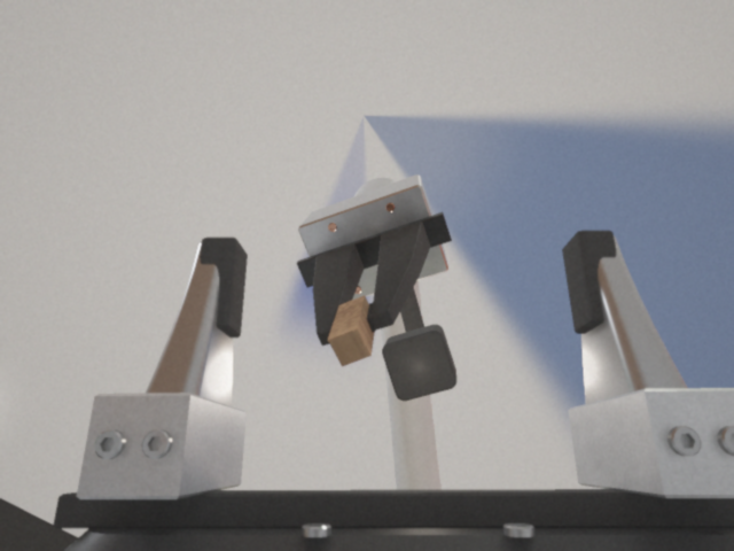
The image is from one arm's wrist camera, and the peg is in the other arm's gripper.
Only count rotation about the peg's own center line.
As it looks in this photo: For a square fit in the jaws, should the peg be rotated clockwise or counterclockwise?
Clockwise
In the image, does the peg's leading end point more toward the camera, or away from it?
Toward
